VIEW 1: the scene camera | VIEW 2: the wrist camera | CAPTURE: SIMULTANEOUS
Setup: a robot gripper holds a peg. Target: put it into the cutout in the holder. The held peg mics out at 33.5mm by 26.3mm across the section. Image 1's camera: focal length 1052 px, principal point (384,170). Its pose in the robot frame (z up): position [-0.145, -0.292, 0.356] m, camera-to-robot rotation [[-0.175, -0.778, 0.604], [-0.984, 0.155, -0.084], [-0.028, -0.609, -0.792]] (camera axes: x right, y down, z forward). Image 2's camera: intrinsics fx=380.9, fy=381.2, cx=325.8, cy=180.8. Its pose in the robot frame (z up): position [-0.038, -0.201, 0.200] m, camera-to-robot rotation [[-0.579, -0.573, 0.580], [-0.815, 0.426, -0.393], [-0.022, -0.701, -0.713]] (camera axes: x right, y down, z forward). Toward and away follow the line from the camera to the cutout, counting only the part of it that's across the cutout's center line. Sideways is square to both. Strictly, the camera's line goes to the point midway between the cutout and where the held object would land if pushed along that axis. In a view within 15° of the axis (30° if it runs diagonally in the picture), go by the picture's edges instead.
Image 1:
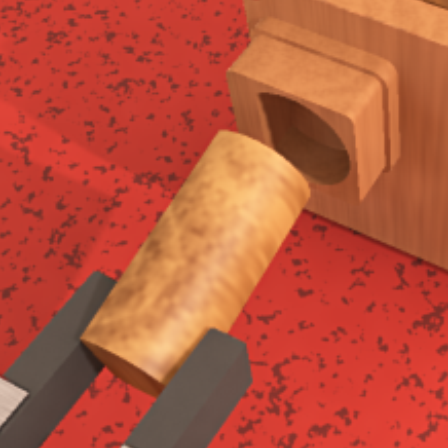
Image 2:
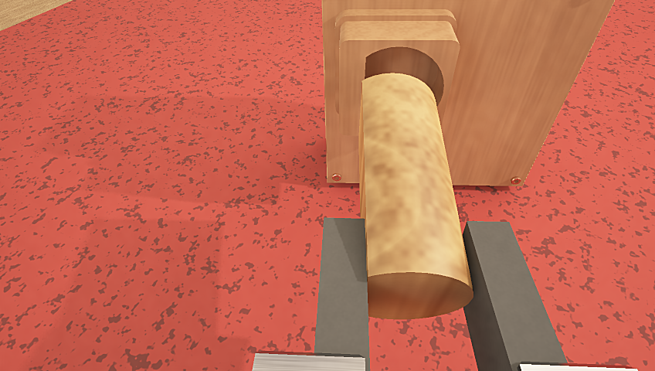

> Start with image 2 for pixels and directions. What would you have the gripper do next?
Tilt the peg's rear end 8 degrees to the near side, pivoting on its tip. Move the peg 3.2 mm right and 1.8 mm to the far side. Then guide it straight in.
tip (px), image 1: (258,167)
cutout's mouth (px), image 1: (294,140)
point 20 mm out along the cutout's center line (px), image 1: (258,189)
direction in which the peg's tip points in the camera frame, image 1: [0.45, -0.79, 0.41]
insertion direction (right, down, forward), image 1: [0.47, -0.71, 0.53]
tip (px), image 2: (387,111)
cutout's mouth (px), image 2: (393,93)
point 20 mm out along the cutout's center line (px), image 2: (398,125)
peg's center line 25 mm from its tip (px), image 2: (391,167)
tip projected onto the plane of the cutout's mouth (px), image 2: (384,90)
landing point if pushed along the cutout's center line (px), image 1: (284,133)
